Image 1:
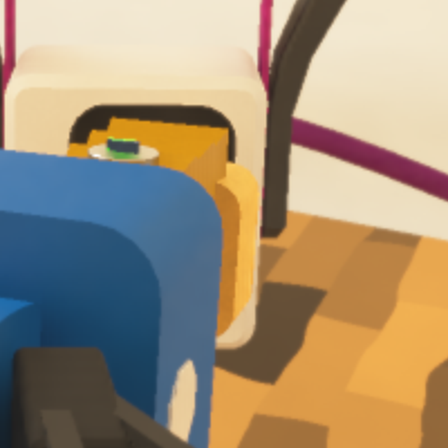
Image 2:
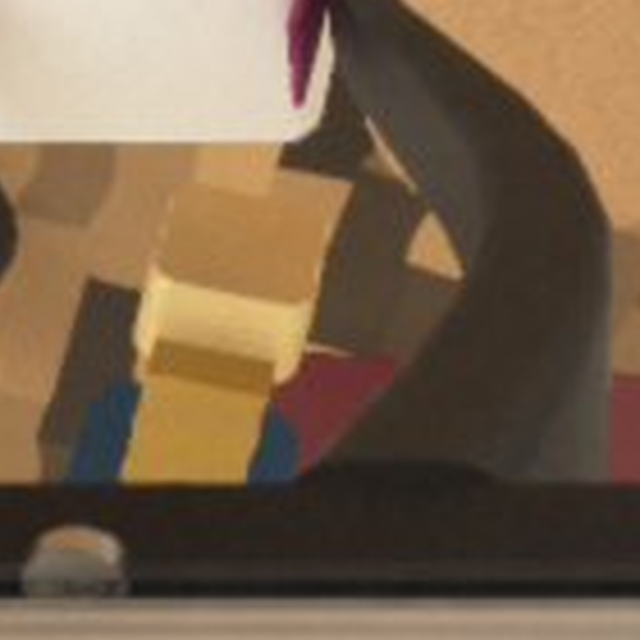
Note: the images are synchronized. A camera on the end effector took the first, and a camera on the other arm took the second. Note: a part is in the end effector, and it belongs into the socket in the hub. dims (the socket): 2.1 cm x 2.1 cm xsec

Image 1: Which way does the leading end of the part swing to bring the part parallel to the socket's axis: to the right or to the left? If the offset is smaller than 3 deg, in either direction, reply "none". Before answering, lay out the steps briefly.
Leading end at [179, 230]
50 mm back along its center line: [34, 371]
If it were straight, that would be at [193, 411]
The difference has a component of 157.2 px to the left
At about 11.47 px/mm, that's 157.2 / 11.47 = 13.7 mm
Its tail end leans asin(13.7 / 50) = 16° that way, so its leading end points to the right
Final answer: left

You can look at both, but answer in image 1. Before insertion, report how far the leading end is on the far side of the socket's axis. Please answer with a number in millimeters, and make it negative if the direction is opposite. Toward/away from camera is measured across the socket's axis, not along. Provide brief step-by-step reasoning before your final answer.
Image 1: leading end at [179, 230], socket at [150, 183]
Image 2: leading end at [243, 242], socket at [195, 68]
Let g be the gap along the axis, d the offset away from image 1's camera, and s the offset to the right in image 1
s ≈ 3.3 mm
In image 1 it looks 5.7 mm out along the axis: 0.28 g + 0.96 d - 0.03 s = 5.7
In image 2 it looks 20.1 mm out along the axis: 0.84 g - 0.51 d + 0.18 s = 20.1
Solving: g = 22.8 mm, d = -0.6 mm
Final answer: -0.6

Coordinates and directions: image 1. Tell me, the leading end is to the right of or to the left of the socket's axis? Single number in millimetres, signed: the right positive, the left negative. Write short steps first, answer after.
Leading end at [179, 230], socket at [150, 183]
Gap along the axis ≈ 22.8 mm
Pushed straight in, it lands at [175, 177]
Its miss has a component of 25.0 px to the right
Scale that way ≈ 7.61 px/mm
Offset = 25.0 / 7.61 = 3.3 mm
Final answer: 3.3

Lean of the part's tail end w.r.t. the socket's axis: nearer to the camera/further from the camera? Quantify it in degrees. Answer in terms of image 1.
nearer, 4 deg
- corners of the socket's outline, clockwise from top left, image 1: [72, 106], [234, 108], [226, 259], [70, 254]
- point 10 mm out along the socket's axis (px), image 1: [150, 205]
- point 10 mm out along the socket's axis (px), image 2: [205, 144]
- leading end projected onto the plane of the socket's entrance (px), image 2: [224, 73]

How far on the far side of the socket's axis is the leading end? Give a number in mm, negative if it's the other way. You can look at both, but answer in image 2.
-1.7

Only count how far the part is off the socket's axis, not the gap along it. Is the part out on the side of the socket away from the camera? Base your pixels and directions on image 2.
No

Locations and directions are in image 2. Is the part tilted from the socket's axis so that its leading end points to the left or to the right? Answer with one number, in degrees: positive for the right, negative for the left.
16

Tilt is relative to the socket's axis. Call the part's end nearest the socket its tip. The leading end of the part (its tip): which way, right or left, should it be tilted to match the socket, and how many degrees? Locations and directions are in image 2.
Left, 16°
